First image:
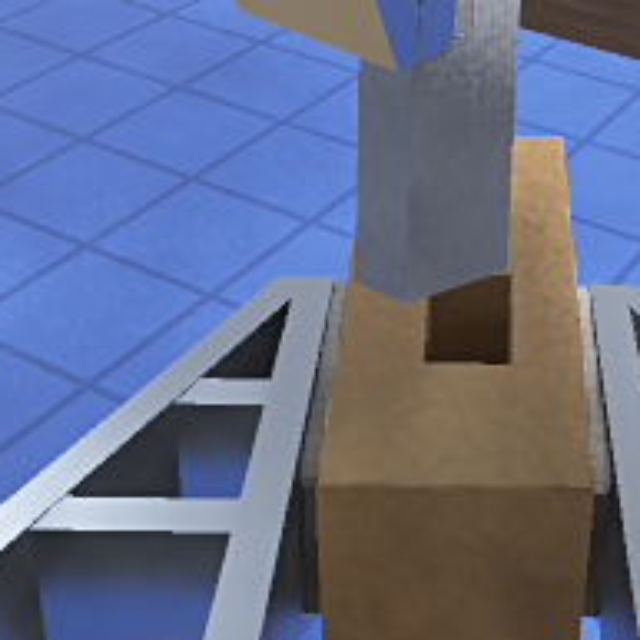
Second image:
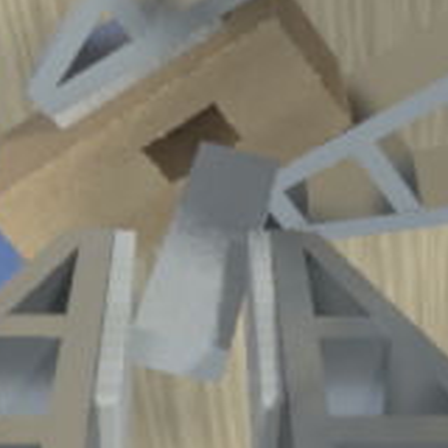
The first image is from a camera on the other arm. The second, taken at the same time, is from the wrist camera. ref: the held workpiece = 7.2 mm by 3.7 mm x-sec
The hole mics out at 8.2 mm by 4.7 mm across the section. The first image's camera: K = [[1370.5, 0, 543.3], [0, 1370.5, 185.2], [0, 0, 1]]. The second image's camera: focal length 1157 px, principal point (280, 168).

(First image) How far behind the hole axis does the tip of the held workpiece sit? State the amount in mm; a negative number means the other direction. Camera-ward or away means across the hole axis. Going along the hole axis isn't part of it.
-3.5
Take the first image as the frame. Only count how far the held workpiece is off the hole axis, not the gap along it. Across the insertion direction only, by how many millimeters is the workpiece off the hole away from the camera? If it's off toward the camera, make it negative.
-3.5 mm
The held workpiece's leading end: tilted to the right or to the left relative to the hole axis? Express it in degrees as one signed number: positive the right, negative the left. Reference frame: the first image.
-1
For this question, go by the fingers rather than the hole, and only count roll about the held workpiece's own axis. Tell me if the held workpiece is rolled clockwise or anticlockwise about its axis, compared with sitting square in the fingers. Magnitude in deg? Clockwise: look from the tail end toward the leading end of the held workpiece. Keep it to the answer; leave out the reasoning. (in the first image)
7 degrees clockwise
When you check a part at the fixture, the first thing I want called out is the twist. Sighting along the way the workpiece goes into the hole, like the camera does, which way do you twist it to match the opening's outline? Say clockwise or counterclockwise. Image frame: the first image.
counterclockwise
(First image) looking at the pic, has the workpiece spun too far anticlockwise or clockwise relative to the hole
clockwise
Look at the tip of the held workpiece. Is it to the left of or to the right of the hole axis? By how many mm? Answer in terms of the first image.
2.0 mm left
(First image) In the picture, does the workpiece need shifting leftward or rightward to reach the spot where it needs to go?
It needs shifting rightward.
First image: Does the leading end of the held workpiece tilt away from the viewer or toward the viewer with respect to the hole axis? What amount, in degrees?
14 degrees toward
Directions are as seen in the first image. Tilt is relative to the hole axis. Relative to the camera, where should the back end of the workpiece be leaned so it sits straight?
Toward the camera
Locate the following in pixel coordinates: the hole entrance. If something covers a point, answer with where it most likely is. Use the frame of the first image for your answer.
(469, 315)
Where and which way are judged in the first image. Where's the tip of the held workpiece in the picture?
(432, 276)
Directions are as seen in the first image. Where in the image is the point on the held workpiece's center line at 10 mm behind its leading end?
(439, 85)
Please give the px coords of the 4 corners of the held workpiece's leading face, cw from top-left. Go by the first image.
(355, 282), (456, 251), (506, 270), (405, 303)
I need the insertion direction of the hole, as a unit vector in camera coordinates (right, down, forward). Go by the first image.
[-0.06, 0.85, 0.52]
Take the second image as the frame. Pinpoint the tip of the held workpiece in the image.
(237, 166)
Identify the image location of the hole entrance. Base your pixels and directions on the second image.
(192, 144)
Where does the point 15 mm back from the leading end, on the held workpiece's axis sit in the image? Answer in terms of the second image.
(202, 277)
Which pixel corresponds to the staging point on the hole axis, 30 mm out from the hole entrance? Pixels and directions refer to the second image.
(189, 341)
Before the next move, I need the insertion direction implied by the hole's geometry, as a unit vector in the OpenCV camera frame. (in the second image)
[-0.06, -0.48, 0.88]
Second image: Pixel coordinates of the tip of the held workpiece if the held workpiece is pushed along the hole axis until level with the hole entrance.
(235, 140)
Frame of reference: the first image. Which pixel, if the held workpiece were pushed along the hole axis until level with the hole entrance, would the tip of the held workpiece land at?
(431, 354)
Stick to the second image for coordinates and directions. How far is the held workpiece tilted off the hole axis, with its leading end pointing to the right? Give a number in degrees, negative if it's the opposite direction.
12
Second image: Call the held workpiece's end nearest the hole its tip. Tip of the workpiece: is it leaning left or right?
Right.
